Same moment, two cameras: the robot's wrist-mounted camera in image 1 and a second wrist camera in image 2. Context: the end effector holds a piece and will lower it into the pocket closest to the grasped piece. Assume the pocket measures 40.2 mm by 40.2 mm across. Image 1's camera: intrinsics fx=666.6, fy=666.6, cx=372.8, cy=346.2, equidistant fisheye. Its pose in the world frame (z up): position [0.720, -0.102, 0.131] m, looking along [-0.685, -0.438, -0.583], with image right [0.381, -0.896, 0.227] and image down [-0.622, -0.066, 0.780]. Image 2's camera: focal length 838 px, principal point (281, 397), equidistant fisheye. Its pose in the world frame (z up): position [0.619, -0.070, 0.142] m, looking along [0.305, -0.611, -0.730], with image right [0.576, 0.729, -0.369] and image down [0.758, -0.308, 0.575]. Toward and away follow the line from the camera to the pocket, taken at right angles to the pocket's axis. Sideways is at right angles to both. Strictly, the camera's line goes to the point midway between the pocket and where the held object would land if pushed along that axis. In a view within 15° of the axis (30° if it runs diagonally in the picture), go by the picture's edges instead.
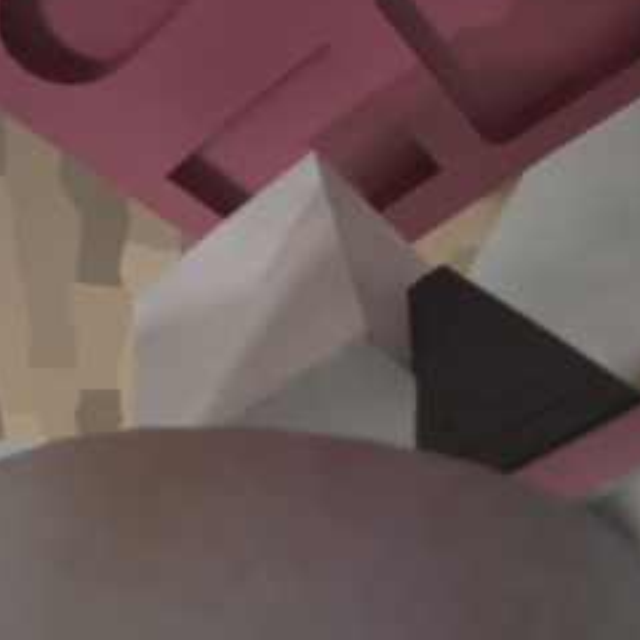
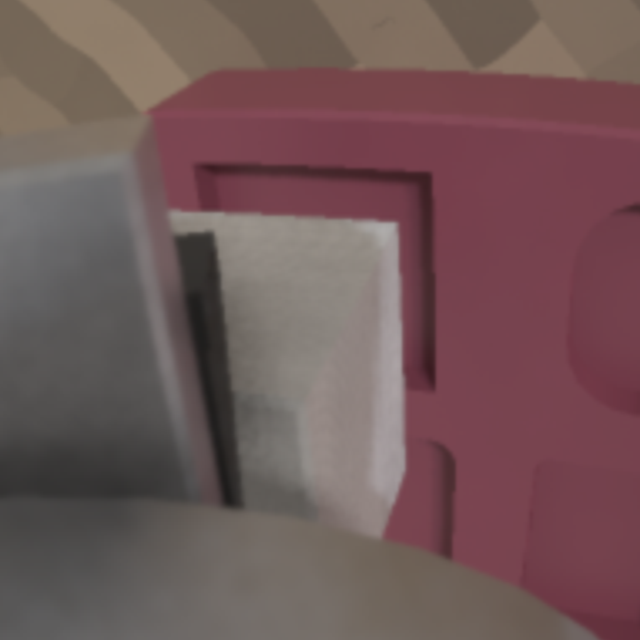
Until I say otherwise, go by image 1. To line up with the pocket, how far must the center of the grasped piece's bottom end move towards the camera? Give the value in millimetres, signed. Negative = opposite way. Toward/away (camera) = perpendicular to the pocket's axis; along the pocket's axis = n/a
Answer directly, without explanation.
0

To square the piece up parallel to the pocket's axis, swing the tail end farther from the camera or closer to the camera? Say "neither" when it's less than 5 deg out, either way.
neither

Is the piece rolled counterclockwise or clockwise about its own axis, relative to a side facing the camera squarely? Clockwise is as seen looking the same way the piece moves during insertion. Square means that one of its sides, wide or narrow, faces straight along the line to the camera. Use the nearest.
Counterclockwise

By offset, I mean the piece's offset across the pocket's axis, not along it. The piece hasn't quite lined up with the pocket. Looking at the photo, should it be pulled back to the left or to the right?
It should be pulled back to the right.

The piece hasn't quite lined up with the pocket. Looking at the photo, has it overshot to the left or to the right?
It has overshot to the left.
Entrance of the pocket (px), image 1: (309, 170)
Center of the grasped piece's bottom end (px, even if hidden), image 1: (295, 285)
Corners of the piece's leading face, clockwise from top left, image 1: (140, 294), (311, 154), (440, 278), (285, 380)
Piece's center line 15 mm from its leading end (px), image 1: (310, 353)
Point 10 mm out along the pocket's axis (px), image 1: (317, 202)
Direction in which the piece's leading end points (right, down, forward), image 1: [-0.23, -0.76, 0.62]
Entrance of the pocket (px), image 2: (317, 278)
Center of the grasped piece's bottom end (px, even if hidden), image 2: (264, 340)
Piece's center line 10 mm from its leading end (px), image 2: (237, 384)
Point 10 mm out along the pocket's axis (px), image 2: (295, 308)
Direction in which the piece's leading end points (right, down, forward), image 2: [0.34, -0.60, 0.73]
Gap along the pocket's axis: 29 mm
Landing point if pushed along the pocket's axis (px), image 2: (333, 246)
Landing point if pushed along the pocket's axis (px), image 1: (274, 179)
